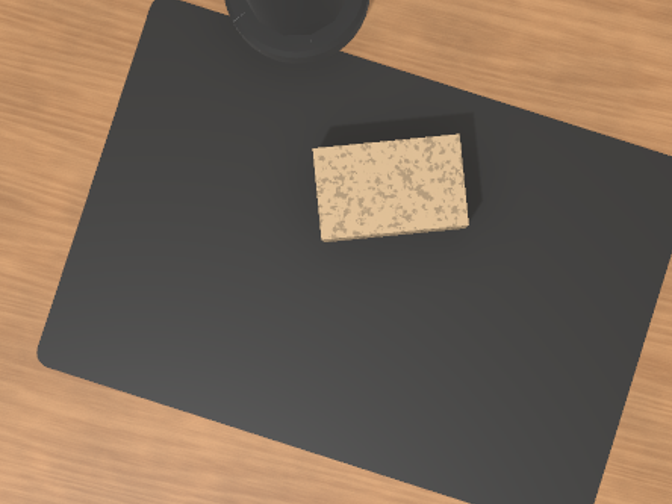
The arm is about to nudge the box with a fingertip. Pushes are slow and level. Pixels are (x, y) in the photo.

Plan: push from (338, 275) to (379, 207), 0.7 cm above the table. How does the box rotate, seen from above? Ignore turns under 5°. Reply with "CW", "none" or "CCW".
CW
